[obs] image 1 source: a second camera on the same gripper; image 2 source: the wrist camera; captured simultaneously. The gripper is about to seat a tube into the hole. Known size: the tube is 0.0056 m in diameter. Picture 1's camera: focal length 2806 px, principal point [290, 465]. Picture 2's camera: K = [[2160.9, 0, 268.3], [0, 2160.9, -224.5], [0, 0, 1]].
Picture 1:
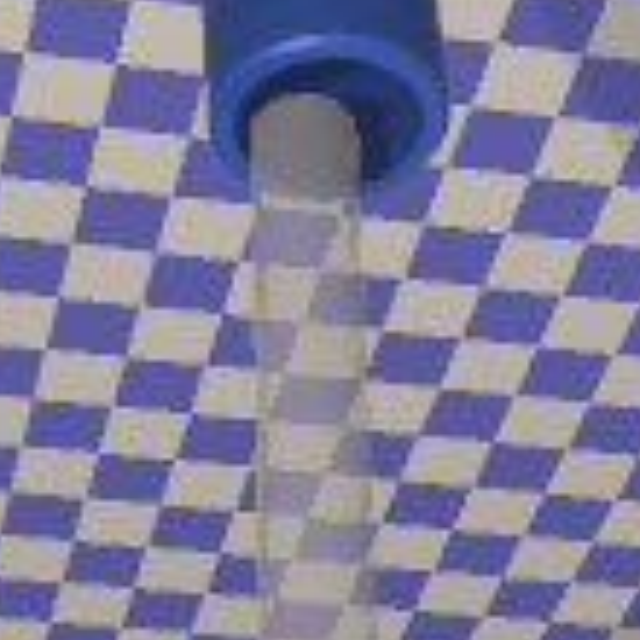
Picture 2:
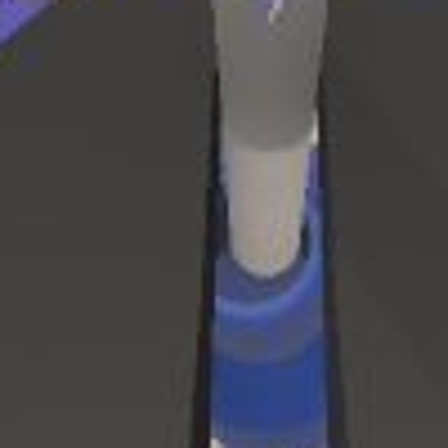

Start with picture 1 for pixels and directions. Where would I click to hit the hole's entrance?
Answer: [329, 126]

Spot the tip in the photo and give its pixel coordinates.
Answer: [303, 130]

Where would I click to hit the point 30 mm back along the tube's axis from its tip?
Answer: [317, 595]

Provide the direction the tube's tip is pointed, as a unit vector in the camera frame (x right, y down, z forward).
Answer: [-0.02, -0.80, 0.59]

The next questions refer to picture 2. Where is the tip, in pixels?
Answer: [265, 240]

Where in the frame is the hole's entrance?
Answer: [248, 239]

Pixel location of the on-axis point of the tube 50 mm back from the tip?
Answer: [267, 110]

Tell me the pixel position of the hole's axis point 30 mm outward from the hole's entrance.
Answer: [230, 169]

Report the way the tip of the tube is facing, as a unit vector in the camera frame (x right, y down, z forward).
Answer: [0.00, 0.36, 0.93]

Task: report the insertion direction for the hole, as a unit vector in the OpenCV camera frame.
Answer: [0.03, 0.36, 0.93]

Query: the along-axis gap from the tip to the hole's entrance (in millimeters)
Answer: 0.3 mm

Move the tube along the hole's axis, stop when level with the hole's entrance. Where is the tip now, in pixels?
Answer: [265, 241]

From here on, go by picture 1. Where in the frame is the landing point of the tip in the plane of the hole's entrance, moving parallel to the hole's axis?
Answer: [303, 126]

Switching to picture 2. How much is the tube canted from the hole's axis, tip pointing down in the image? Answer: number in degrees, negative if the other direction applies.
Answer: 0

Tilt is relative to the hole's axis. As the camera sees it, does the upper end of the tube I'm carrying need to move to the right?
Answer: No

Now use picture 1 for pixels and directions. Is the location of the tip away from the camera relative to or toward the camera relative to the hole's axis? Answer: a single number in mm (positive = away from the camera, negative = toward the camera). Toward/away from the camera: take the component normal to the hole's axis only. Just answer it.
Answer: -0.2
